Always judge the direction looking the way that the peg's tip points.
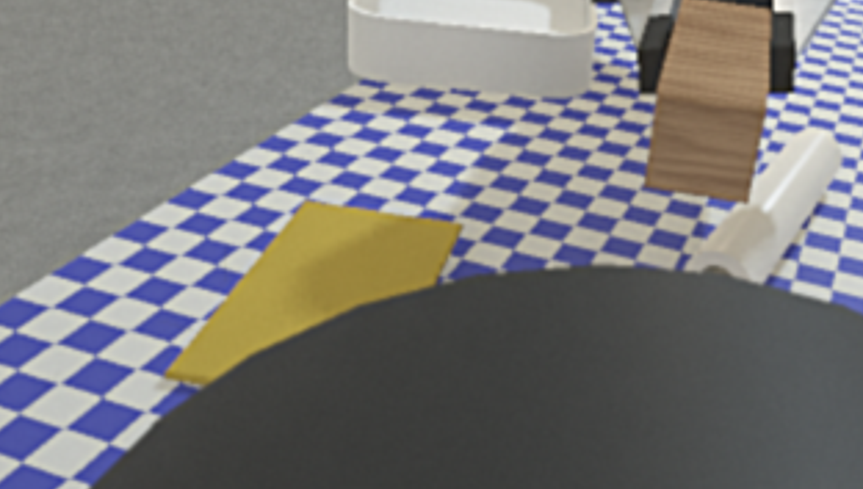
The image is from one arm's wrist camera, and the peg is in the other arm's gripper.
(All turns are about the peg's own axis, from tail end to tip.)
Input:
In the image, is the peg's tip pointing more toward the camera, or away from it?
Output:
Toward
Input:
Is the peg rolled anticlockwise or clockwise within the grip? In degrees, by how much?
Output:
10 degrees anticlockwise
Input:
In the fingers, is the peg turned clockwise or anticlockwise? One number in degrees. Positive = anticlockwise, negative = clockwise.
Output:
10
